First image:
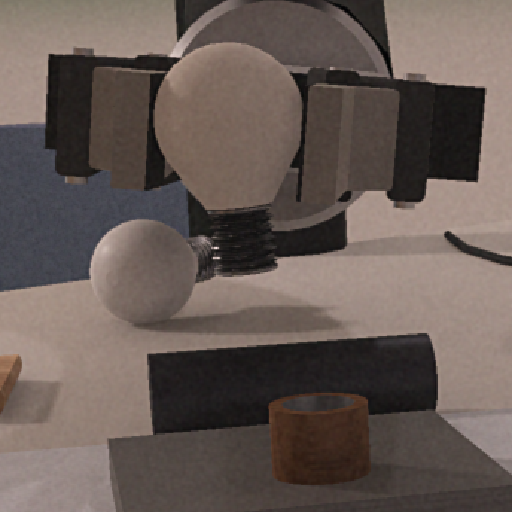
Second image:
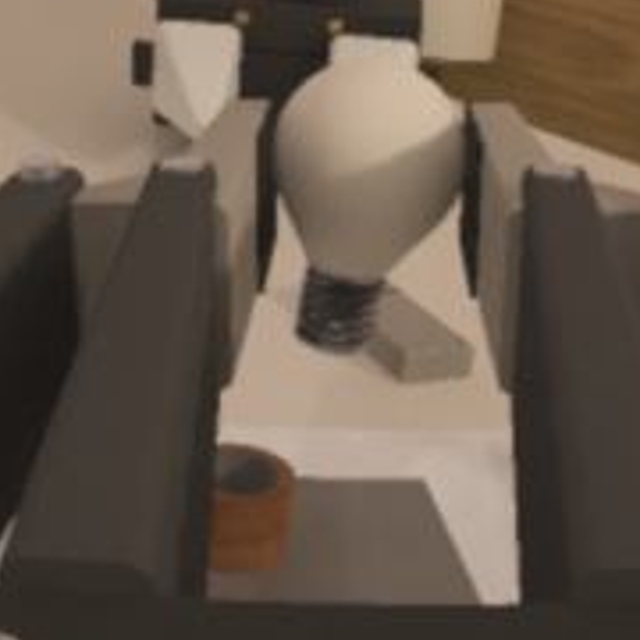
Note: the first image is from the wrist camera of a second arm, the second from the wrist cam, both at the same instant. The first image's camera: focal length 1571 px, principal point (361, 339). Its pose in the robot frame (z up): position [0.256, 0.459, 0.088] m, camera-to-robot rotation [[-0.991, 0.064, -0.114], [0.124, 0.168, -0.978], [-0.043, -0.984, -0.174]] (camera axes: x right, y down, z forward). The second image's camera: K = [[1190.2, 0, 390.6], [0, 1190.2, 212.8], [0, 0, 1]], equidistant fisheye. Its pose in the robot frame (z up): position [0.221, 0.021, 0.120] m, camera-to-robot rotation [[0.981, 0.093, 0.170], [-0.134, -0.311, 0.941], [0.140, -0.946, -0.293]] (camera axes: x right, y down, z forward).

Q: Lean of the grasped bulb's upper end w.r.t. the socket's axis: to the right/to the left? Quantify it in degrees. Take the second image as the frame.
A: Right, 3 deg
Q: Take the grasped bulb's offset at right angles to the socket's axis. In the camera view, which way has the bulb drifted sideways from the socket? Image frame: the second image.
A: To the right
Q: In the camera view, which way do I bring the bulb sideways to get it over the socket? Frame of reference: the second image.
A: To the left
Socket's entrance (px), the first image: (318, 403)
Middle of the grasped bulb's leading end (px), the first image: (246, 271)
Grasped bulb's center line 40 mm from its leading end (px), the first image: (221, 47)
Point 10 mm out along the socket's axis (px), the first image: (315, 349)
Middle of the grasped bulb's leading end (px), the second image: (332, 339)
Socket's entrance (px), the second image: (236, 472)
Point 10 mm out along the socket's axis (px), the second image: (242, 414)
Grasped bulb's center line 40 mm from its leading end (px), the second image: (387, 68)
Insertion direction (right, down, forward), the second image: [-0.14, 0.95, 0.29]
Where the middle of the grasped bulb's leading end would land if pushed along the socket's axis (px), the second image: (312, 485)
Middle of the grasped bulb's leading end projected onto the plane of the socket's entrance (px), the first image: (254, 404)
